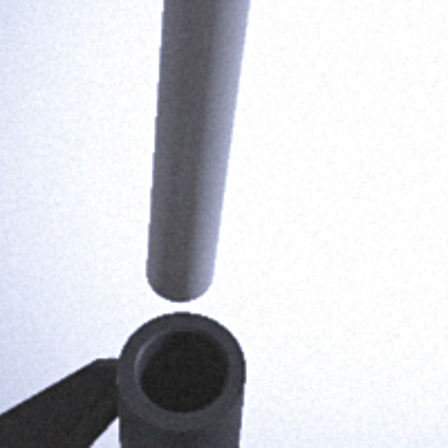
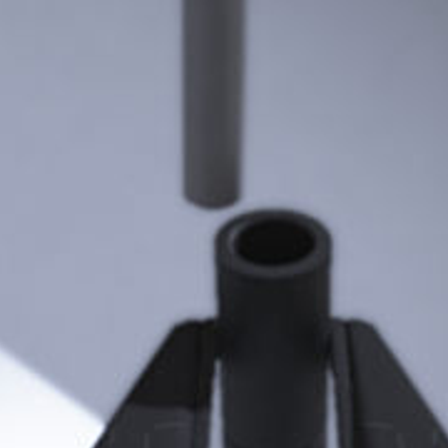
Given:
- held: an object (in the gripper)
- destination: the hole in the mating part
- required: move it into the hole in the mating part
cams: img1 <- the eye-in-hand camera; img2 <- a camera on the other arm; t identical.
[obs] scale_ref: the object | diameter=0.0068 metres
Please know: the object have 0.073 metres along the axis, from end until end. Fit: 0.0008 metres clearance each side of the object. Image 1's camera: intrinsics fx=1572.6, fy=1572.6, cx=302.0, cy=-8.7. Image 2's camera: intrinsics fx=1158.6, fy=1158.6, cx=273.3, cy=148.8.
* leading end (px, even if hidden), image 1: (179, 274)
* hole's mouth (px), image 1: (182, 369)
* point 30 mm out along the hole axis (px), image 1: (187, 196)
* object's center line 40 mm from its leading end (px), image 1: (204, 28)
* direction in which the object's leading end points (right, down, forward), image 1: [-0.11, 0.62, 0.78]
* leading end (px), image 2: (213, 196)
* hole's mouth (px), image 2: (272, 240)
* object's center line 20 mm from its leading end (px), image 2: (215, 25)
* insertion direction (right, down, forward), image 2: [0.01, 0.86, 0.51]
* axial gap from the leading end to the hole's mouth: 0.5 mm
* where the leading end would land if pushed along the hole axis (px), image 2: (213, 200)
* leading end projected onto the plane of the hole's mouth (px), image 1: (179, 276)
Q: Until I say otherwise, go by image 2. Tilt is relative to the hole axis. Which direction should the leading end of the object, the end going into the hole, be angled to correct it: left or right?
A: right
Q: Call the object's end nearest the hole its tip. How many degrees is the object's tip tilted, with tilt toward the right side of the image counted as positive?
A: -2°
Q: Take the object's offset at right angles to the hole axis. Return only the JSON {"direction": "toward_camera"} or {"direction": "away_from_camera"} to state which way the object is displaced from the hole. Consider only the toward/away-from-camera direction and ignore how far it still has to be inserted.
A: {"direction": "away_from_camera"}
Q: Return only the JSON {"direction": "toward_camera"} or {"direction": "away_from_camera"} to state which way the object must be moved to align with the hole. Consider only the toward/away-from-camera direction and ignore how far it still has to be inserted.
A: {"direction": "toward_camera"}
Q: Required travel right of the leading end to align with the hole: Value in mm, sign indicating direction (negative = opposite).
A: 6.1
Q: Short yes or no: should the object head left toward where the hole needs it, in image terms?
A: No
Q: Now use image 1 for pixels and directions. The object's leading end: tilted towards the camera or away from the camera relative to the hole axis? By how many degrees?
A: away, 1°
